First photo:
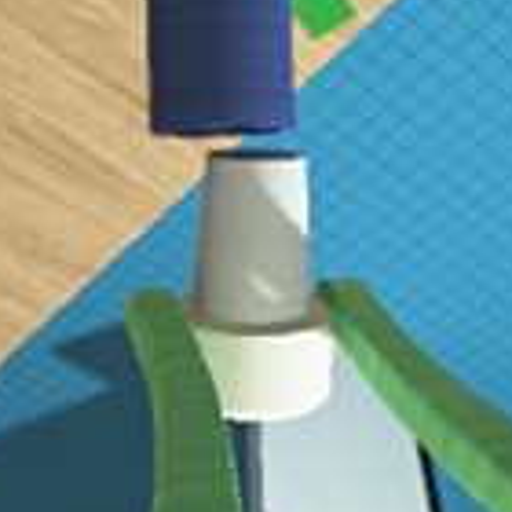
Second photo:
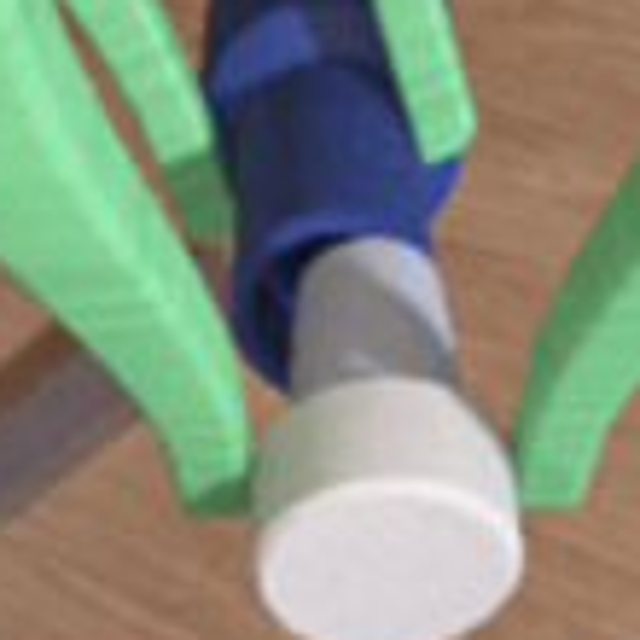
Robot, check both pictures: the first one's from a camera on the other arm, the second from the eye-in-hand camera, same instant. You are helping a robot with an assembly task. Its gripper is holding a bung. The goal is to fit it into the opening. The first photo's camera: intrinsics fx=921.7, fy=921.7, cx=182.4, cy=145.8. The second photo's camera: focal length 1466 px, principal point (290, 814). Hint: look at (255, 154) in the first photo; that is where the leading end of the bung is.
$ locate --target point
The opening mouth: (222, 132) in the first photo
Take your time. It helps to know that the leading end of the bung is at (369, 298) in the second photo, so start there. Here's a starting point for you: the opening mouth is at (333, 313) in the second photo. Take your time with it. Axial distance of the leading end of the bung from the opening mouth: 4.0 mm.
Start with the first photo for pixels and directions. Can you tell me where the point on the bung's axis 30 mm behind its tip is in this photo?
(249, 333)
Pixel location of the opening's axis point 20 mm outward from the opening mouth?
(226, 254)
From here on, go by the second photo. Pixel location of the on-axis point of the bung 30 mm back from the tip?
(381, 504)
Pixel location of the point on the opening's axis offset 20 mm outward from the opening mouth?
(336, 414)
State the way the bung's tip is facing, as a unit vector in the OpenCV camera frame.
[-0.02, -0.87, 0.49]
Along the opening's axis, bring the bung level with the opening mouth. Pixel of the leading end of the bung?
(368, 279)
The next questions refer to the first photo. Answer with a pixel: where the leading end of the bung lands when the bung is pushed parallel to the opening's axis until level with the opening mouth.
(254, 130)
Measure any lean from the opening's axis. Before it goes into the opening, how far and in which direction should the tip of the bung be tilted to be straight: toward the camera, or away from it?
11° away from the camera
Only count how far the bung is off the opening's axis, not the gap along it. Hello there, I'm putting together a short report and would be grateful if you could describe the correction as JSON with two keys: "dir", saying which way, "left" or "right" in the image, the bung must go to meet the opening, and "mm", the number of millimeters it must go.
{"dir": "left", "mm": 5.2}
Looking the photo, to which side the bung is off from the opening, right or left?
Right
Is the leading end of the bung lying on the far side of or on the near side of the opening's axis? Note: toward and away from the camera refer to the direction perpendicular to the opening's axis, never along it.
Near side
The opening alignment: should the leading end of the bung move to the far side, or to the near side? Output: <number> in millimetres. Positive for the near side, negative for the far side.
-2.4
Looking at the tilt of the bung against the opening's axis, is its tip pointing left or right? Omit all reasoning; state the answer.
Right
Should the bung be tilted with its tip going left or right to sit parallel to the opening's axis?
Left
